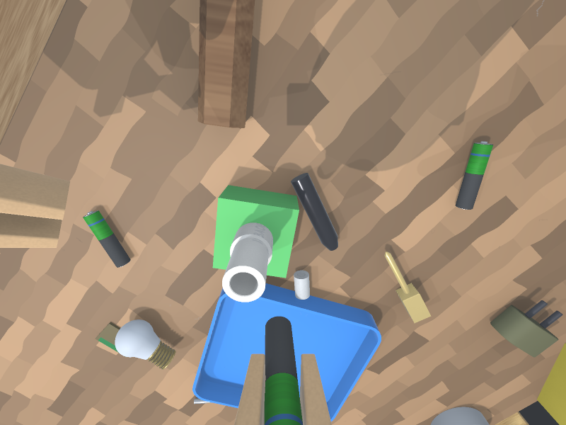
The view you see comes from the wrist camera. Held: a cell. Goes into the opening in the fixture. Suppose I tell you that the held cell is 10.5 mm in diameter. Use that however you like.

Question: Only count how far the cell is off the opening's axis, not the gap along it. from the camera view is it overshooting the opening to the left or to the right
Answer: to the right

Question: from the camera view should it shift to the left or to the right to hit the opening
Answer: to the left

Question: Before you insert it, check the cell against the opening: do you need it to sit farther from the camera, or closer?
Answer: Closer

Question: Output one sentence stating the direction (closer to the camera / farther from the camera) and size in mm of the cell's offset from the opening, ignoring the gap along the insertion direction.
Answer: The cell is 2.6 mm farther from the camera.

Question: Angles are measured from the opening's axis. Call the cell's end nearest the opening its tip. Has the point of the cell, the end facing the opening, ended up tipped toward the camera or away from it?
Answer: Away from it

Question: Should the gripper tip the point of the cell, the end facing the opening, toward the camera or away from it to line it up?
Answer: Toward the camera

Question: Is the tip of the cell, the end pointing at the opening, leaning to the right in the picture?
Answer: No

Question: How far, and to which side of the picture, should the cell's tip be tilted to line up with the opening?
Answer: 3° to the right

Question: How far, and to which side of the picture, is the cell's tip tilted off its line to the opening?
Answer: 3° to the left
